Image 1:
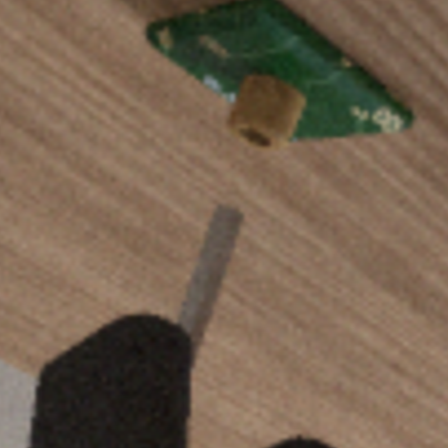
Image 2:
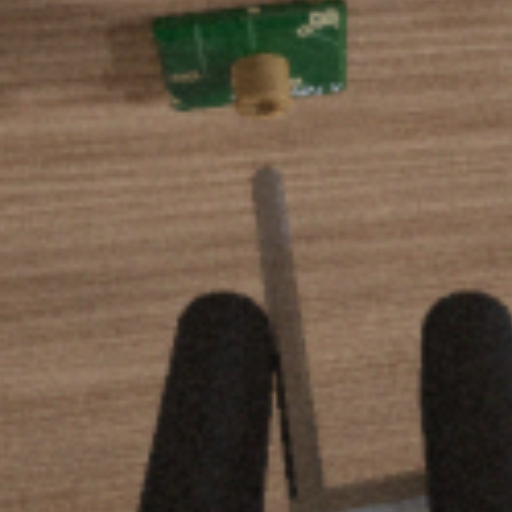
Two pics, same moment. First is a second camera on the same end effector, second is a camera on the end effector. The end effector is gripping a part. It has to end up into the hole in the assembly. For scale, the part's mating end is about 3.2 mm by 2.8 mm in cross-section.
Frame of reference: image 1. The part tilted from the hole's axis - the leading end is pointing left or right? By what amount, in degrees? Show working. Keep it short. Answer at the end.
Leading end at (230, 211)
10 mm back along its center line: (196, 309)
If it were straight, that would be at (189, 307)
The difference has a component of 6.9 px right
At about 10.6 px/mm, that's 6.9 / 10.6 = 0.7 mm
Its tail end leans asin(0.7 / 10) = 4° that way, so its leading end points left
=> 4° left
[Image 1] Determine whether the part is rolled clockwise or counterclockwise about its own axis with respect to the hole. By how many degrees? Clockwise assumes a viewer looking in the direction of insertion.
Unclear from this view: somewhere between 28° clockwise and 20° counterclockwise. I'd look again from closer, or from another side.
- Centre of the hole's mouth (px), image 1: (255, 137)
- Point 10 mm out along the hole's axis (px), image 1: (215, 232)
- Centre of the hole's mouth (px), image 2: (263, 108)
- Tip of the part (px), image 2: (265, 173)
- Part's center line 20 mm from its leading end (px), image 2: (291, 372)
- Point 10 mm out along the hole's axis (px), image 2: (271, 197)
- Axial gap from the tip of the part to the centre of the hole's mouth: 8.0 mm
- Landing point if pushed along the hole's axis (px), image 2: (259, 102)
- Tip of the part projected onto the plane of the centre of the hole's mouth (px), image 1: (262, 134)
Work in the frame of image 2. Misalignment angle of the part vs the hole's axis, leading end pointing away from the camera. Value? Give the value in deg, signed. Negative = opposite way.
4
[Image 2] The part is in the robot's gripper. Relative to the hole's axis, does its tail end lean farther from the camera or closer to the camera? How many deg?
4° closer
